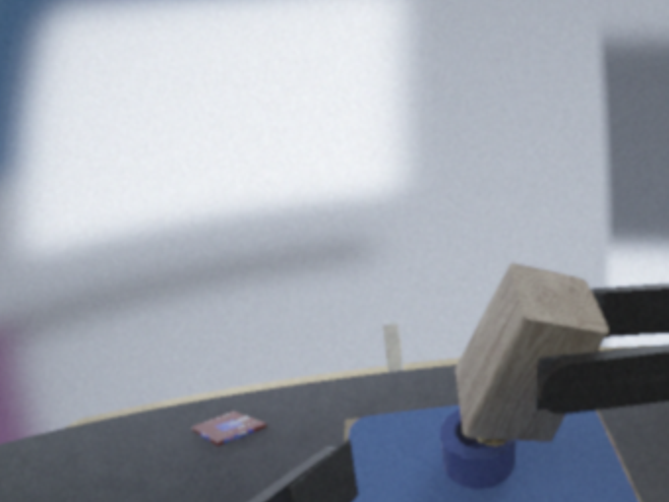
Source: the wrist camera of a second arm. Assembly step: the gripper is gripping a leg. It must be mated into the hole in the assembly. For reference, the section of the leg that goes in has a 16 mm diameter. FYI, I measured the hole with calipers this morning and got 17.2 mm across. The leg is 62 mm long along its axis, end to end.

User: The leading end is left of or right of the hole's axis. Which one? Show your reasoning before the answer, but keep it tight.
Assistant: Leading end at (489, 429), hole at (478, 430)
Gap along the axis ≈ 2.4 mm
Pushed straight in, it lands at (489, 434)
Its miss has a component of 11.3 px right
Scale that way ≈ 2.7 px/mm
Offset = 11.3 / 2.7 = 4.2 mm
Final answer: Right

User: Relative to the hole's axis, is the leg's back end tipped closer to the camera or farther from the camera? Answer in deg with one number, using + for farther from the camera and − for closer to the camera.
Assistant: -8

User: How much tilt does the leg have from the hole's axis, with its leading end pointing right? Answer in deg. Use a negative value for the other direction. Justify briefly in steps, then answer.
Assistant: Leading end at (489, 429)
50 mm back along its center line: (541, 328)
If it were straight, that would be at (491, 308)
The difference has a component of 48.9 px right
At about 3.42 px/mm, that's 48.9 / 3.42 = 14.3 mm
Its back end leans asin(14.3 / 50) = 17° that way, so its leading end points left
Final answer: -17
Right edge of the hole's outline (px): (501, 430)
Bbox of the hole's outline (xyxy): [455, 414, 501, 447]
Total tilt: 18°
